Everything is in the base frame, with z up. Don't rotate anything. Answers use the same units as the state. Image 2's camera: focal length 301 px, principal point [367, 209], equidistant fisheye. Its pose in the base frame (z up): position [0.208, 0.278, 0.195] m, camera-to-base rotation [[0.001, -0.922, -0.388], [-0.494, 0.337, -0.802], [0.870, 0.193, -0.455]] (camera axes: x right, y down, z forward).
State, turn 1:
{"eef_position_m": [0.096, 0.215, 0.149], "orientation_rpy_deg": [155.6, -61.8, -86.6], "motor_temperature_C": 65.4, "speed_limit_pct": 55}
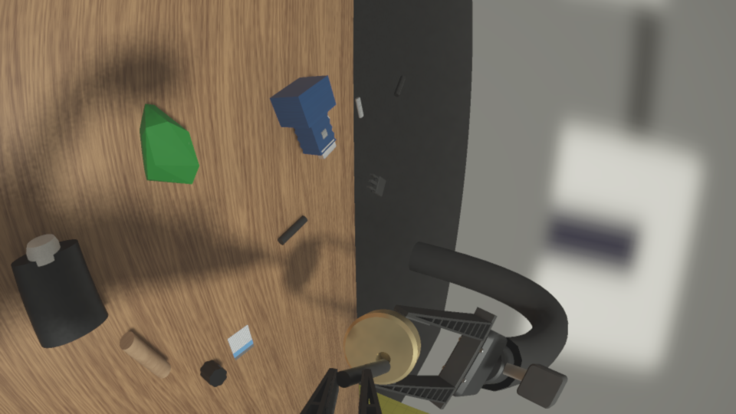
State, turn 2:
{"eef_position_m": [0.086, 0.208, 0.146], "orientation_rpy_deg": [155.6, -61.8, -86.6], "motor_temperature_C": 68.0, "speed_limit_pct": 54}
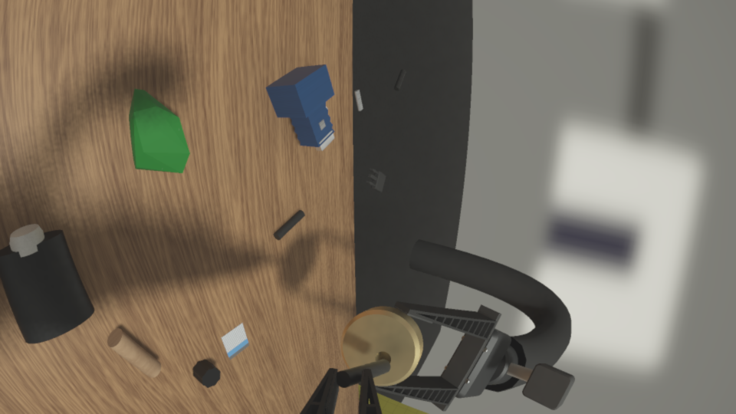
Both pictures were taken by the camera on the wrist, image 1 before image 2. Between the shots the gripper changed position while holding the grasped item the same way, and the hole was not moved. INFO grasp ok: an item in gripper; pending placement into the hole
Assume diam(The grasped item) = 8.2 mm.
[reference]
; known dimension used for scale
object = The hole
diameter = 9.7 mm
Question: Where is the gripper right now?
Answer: [0.086, 0.208, 0.146]
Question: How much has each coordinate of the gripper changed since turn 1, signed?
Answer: [-0.010, -0.007, -0.003]
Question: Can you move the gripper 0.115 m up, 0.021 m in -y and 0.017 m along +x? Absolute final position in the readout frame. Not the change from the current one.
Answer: [0.103, 0.187, 0.261]
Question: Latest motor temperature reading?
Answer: 68.0 C
